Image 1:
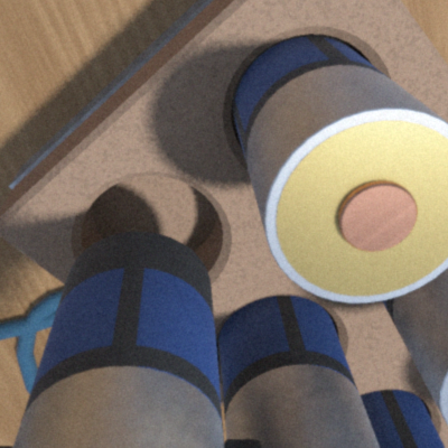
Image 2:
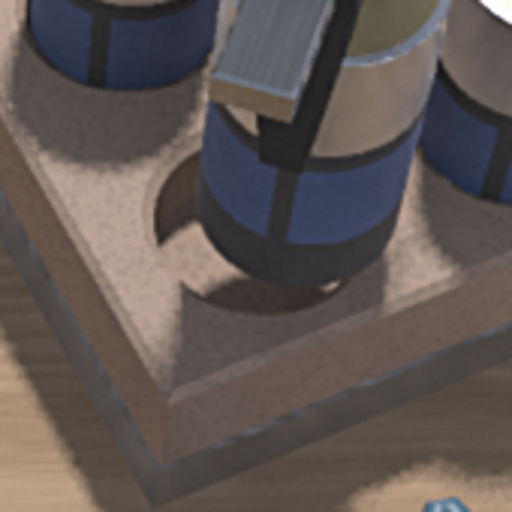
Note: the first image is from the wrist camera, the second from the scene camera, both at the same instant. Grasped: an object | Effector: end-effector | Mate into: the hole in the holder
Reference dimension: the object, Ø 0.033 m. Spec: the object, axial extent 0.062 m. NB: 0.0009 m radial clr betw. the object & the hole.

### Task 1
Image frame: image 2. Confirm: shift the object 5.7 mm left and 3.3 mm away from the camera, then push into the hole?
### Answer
Yes. It's already straight, so go ahead.
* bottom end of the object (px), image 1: (139, 291)
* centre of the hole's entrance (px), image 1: (152, 243)
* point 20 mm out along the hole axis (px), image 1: (147, 297)
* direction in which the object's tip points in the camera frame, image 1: [-0.07, -0.39, 0.92]
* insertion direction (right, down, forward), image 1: [-0.07, -0.39, 0.92]
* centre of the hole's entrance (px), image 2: (258, 215)
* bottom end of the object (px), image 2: (296, 202)
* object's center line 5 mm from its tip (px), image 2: (299, 186)
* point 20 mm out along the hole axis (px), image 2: (270, 148)
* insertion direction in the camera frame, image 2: [0.04, 0.49, 0.87]
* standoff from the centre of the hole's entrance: 10.6 mm
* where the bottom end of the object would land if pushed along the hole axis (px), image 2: (289, 237)
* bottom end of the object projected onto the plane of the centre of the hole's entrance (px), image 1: (142, 264)
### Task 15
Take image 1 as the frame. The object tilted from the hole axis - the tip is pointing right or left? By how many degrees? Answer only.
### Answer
0°
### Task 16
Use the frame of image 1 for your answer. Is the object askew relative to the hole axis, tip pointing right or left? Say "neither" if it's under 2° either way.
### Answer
neither
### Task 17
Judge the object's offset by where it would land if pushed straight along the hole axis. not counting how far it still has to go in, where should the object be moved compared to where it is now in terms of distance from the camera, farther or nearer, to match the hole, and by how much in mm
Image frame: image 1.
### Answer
nearer, 6.3 mm
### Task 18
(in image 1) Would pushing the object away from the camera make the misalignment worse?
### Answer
Yes
